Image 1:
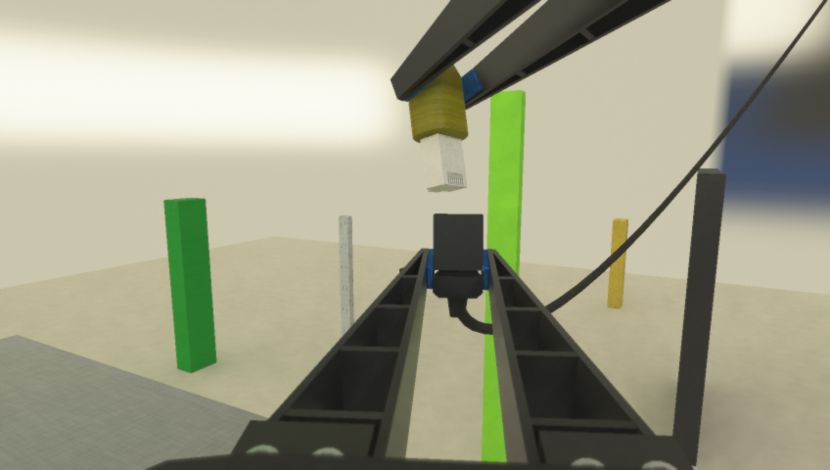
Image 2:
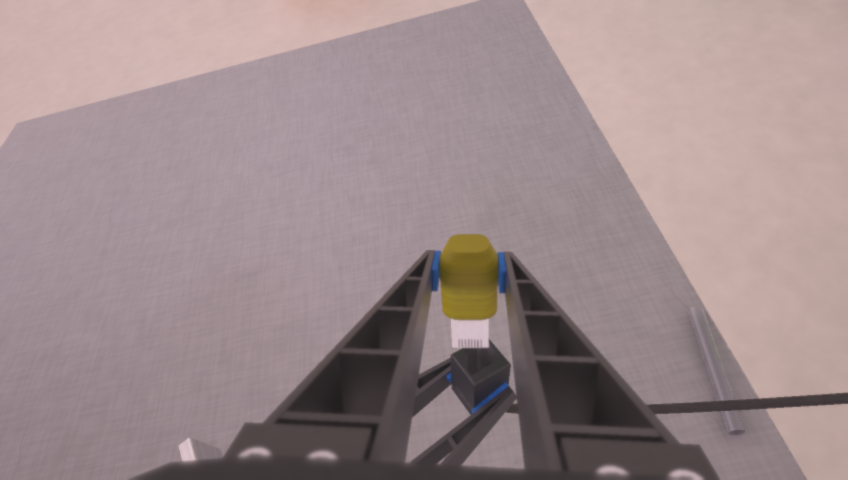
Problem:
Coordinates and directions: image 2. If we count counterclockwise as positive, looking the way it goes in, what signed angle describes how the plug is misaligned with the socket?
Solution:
-35°
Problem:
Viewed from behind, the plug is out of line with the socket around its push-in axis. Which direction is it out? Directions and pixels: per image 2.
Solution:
Clockwise
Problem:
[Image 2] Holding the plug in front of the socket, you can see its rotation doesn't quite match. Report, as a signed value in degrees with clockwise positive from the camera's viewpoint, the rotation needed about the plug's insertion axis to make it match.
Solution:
-35 degrees
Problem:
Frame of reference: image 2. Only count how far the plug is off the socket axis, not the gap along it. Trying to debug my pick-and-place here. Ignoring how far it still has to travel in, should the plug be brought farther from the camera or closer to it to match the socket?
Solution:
Closer
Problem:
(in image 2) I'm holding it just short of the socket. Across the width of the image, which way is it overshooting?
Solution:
To the left.
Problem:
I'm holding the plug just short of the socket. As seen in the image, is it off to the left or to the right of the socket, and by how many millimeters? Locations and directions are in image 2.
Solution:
To the left, 4 mm
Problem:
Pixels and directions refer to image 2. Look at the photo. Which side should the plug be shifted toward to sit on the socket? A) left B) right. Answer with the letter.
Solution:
B
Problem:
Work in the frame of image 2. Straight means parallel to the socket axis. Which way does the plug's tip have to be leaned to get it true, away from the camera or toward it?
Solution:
Away
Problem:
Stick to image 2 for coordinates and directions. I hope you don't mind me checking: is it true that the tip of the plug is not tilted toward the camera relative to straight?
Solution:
No
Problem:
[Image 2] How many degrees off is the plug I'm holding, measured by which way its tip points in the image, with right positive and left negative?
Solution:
2°
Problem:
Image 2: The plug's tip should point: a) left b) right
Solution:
a
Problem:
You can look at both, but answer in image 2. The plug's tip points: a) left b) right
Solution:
b
